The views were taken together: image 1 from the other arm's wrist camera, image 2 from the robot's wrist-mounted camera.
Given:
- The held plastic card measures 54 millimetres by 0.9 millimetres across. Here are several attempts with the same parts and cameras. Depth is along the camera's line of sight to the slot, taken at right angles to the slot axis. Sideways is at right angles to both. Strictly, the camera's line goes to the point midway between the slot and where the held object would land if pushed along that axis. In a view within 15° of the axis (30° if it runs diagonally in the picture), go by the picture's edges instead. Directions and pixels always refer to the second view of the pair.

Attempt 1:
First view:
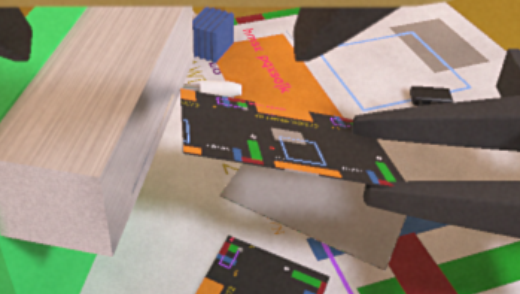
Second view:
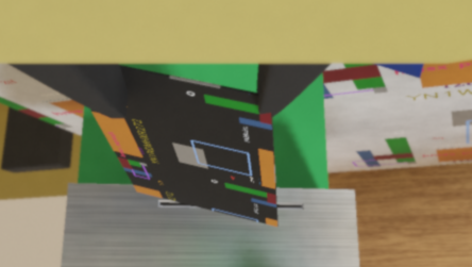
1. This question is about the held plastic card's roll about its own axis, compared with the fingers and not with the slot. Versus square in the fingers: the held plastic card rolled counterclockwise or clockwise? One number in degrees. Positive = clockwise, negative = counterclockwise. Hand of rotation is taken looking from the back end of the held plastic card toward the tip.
16
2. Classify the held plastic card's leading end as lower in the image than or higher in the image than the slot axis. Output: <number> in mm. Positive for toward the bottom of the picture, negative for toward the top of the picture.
2
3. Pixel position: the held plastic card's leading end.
(205, 208)
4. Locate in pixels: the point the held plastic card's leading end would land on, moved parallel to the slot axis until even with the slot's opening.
(203, 210)
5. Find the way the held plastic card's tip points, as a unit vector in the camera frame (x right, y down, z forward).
[0.08, 0.53, 0.84]

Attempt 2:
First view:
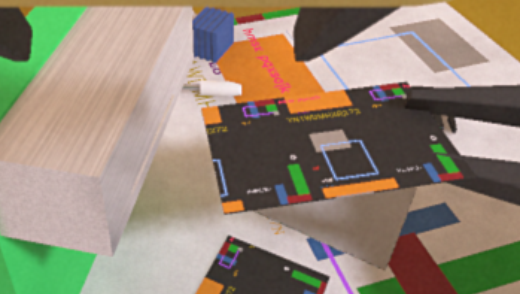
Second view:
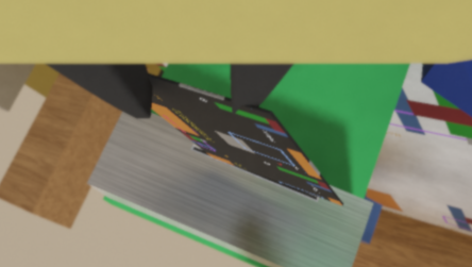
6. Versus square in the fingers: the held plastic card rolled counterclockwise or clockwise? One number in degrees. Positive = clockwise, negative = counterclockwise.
25
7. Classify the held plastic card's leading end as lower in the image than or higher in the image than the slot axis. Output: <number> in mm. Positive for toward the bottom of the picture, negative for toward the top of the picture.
7
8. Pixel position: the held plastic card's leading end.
(274, 179)
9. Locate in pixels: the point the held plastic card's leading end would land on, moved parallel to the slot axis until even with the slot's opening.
(270, 189)
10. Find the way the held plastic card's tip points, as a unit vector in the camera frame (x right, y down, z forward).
[0.34, 0.39, 0.85]

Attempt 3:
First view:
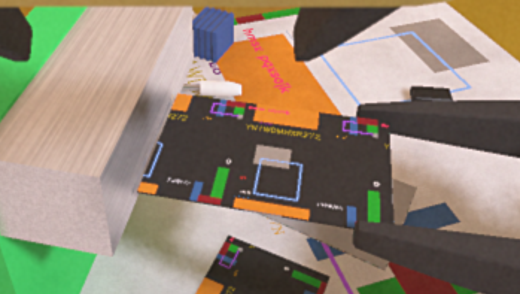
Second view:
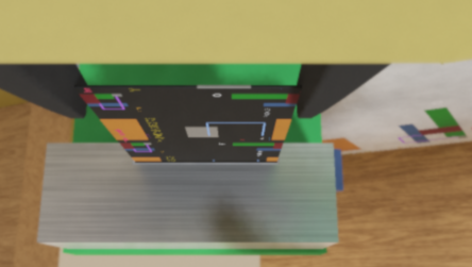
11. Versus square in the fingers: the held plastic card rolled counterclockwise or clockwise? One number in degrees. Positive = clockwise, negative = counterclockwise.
0
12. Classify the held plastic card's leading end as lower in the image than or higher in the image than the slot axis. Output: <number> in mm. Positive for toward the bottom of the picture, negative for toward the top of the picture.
0
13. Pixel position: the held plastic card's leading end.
(205, 159)
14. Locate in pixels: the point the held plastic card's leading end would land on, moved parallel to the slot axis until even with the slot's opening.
(206, 160)
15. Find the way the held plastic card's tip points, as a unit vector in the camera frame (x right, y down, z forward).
[0.00, 0.31, 0.95]

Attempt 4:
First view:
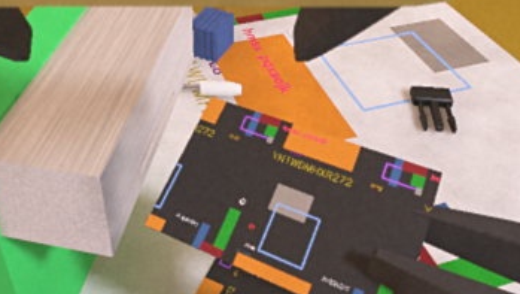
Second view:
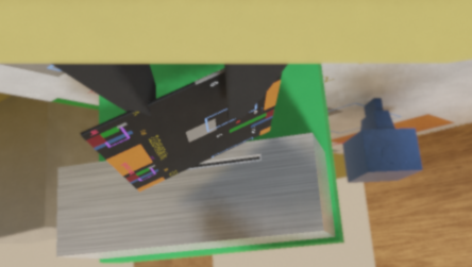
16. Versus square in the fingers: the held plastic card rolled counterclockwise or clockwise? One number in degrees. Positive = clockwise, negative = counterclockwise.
-26
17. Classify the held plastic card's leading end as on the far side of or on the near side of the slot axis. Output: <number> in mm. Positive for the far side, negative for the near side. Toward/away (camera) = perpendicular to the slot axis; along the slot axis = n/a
-8
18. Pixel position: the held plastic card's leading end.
(205, 159)
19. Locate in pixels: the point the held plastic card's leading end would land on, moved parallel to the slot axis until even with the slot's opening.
(214, 165)
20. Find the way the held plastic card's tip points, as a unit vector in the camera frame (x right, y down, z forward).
[0.00, 0.31, 0.95]

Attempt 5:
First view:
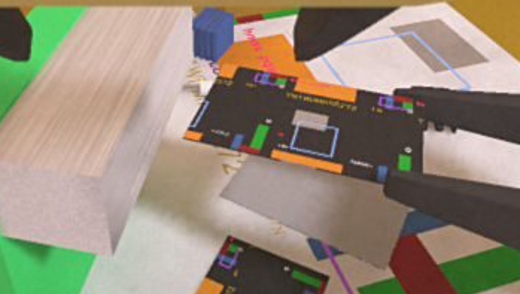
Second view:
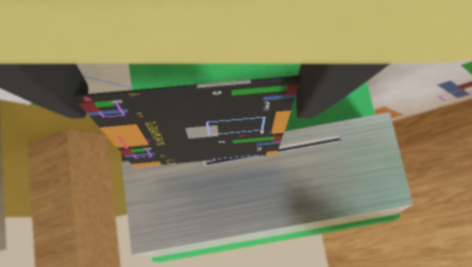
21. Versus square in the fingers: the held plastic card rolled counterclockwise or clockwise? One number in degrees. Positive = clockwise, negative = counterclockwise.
-5
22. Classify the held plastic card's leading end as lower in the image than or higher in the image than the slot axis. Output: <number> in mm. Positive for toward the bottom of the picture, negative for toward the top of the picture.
6
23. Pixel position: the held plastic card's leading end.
(205, 159)
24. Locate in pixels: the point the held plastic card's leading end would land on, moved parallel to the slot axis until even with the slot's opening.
(210, 166)
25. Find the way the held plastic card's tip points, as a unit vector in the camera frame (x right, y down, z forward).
[0.00, 0.31, 0.95]

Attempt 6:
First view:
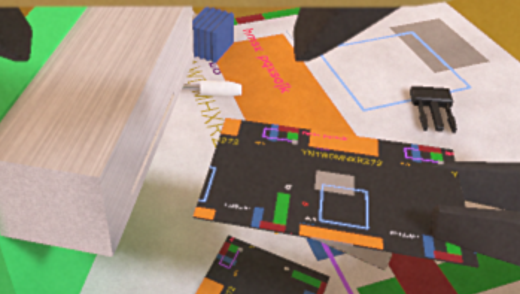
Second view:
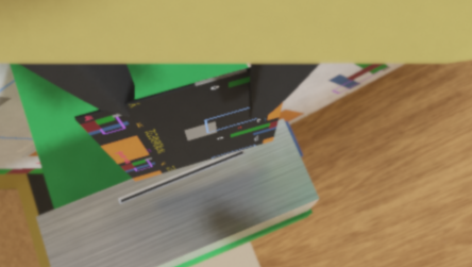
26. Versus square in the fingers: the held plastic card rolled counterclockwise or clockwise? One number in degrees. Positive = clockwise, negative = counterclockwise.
-17
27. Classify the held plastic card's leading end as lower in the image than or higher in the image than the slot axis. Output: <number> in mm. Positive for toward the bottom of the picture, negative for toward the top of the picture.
-2
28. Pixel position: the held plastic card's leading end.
(204, 159)
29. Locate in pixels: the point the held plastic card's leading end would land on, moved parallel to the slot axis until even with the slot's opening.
(207, 171)
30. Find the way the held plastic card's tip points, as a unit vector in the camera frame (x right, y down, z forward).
[0.00, 0.31, 0.95]
